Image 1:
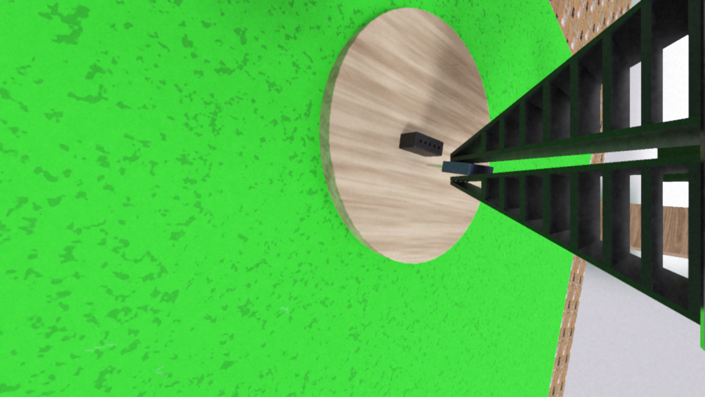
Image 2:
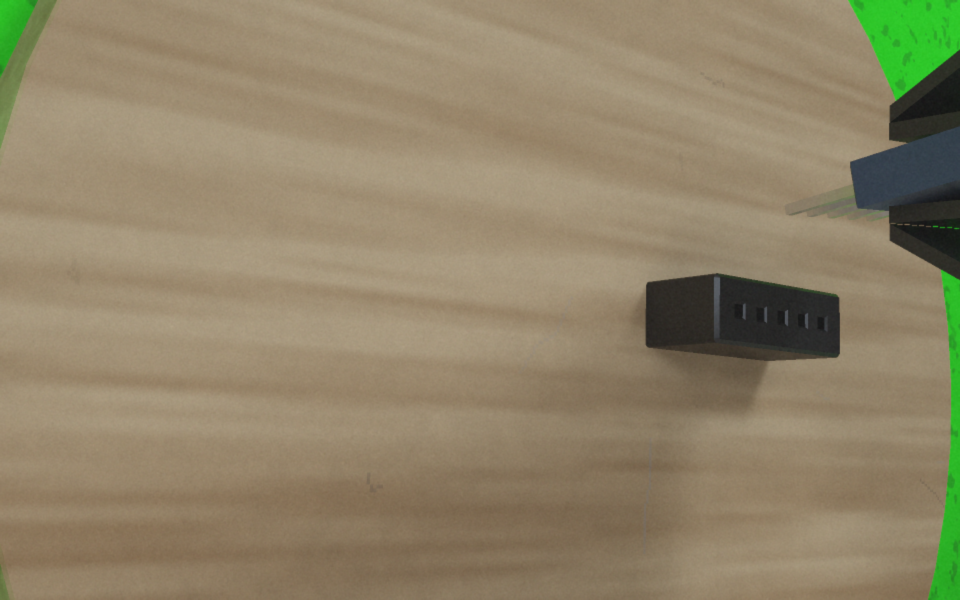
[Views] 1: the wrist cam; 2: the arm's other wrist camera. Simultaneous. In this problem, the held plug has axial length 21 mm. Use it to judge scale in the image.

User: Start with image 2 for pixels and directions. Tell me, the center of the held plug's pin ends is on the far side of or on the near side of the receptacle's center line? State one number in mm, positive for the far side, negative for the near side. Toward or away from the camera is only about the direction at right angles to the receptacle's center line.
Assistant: +2
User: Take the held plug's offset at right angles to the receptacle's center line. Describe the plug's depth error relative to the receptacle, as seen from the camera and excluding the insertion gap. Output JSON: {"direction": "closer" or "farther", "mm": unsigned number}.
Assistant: {"direction": "farther", "mm": 2}
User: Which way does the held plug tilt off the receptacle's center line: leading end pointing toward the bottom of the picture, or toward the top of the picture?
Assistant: Down
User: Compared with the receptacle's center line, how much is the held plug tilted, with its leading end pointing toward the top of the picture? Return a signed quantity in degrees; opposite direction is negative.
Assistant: -6
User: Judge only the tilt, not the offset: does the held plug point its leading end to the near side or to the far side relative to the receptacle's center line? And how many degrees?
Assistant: Near side, 1°
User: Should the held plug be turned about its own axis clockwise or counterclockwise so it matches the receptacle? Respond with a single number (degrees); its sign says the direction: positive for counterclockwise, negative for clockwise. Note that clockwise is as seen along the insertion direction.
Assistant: -6
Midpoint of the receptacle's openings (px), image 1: (430, 144)
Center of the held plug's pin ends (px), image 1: (437, 166)
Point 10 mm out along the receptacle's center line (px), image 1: (448, 142)
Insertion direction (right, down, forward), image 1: [-0.61, -0.08, 0.79]
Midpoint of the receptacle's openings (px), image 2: (782, 317)
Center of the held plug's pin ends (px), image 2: (829, 213)
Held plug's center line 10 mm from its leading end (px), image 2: (916, 188)
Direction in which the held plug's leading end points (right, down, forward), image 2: [-0.62, 0.19, 0.77]
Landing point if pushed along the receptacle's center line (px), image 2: (784, 220)
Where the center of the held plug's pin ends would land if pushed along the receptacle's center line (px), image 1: (427, 166)
